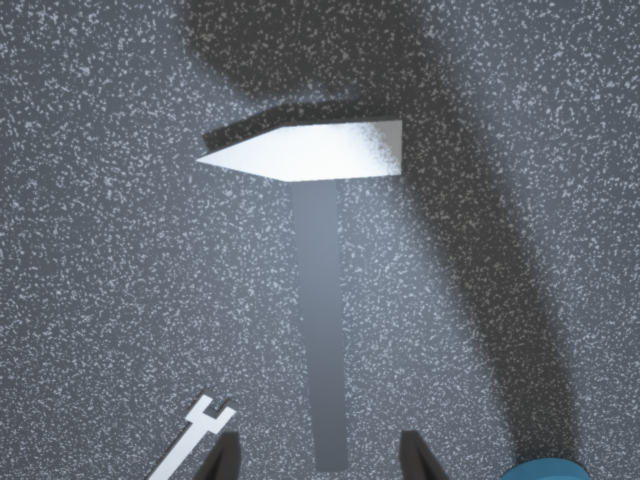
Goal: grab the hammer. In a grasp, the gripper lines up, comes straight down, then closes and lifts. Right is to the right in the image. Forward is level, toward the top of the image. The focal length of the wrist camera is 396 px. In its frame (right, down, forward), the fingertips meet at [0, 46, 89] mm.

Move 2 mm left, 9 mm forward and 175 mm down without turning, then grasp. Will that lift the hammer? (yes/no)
yes

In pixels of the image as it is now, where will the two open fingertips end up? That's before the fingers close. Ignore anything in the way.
[286, 195] and [343, 195]

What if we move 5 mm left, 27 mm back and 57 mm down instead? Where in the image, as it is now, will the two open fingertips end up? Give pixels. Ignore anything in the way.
[258, 369] and [351, 368]

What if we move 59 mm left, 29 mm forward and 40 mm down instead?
[55, 255] and [179, 254]

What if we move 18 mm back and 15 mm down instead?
[255, 445] and [384, 444]

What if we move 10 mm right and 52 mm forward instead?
[275, 228] and [479, 227]

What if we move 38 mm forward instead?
[225, 300] and [414, 299]
